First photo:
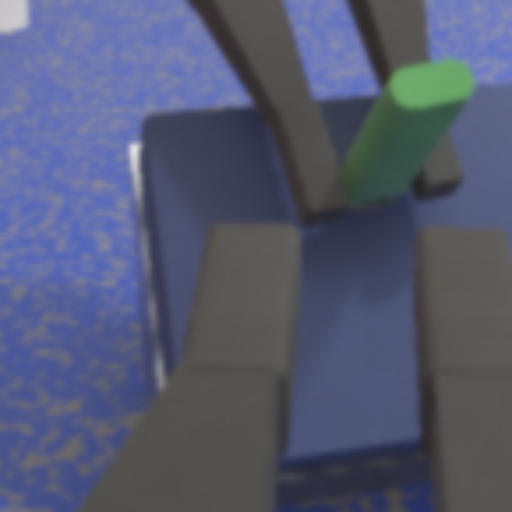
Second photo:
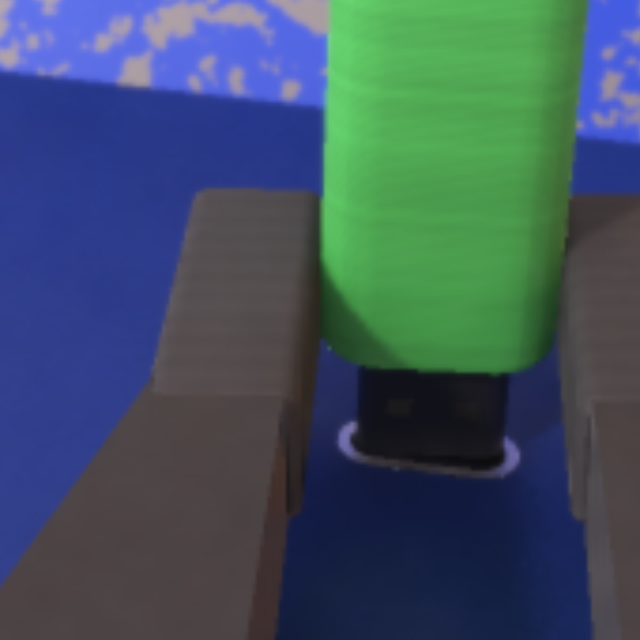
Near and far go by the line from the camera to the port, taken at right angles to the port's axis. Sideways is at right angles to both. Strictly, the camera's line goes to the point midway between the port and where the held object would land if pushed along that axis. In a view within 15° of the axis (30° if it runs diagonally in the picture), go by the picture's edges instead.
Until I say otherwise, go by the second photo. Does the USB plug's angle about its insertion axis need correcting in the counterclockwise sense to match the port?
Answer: No.
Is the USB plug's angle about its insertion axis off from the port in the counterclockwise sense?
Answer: Yes.
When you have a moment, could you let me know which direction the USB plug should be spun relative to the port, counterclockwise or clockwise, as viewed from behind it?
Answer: Clockwise
